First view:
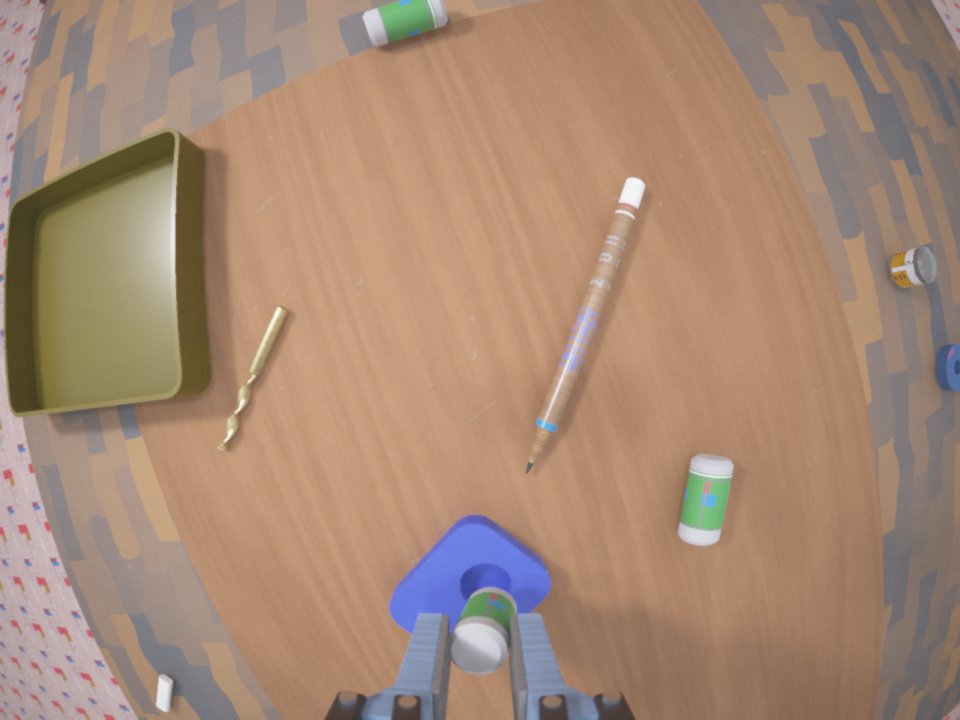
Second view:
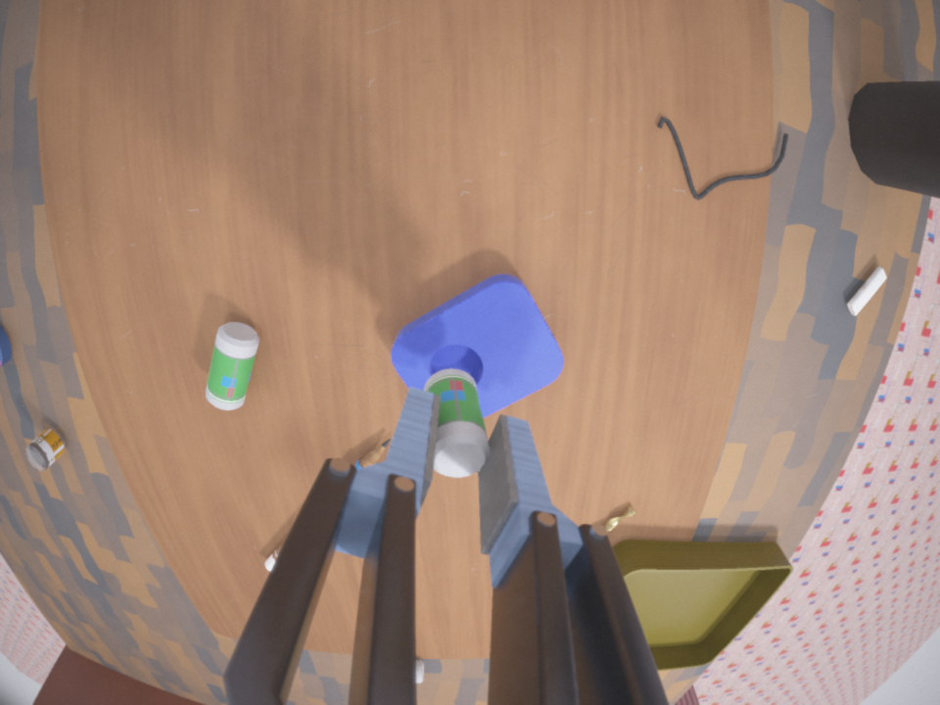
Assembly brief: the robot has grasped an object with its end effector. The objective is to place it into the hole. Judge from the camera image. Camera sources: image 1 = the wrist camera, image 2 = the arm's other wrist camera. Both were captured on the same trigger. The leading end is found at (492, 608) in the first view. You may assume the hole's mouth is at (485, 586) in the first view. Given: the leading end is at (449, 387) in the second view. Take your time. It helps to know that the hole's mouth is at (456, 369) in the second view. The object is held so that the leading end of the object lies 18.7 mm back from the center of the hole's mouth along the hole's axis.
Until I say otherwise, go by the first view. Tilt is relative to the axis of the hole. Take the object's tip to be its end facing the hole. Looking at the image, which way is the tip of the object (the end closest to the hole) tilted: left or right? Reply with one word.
right

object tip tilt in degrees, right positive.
9

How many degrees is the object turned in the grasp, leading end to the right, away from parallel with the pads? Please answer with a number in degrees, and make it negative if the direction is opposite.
9

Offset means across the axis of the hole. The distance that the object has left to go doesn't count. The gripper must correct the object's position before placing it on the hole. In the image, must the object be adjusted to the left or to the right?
To the left

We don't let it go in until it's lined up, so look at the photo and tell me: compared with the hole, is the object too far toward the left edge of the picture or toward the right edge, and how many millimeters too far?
Toward the right edge, 2 mm

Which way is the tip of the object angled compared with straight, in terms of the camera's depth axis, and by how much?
Away from the camera, 7°
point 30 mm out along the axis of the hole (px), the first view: (486, 621)
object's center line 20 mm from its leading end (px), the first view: (484, 628)
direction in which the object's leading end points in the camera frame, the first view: [0.16, 0.12, 0.98]
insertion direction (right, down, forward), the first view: [0.00, 0.00, 1.00]
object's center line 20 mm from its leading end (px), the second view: (454, 421)
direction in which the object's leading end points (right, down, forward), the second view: [-0.12, -0.54, 0.83]
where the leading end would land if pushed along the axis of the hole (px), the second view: (451, 366)
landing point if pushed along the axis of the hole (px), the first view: (491, 587)
